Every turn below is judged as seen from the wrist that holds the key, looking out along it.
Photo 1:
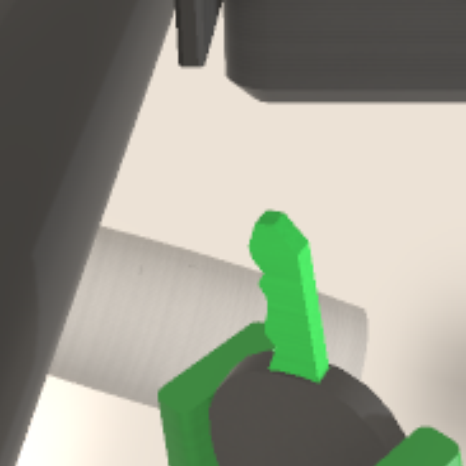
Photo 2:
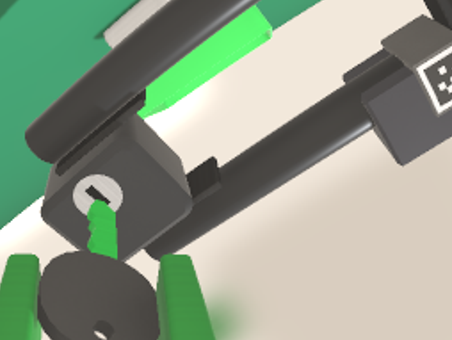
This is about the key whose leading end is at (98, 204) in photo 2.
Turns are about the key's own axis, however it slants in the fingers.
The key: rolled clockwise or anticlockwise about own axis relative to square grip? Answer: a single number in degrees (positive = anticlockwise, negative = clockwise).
-19
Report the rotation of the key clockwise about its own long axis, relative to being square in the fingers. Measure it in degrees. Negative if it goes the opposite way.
19
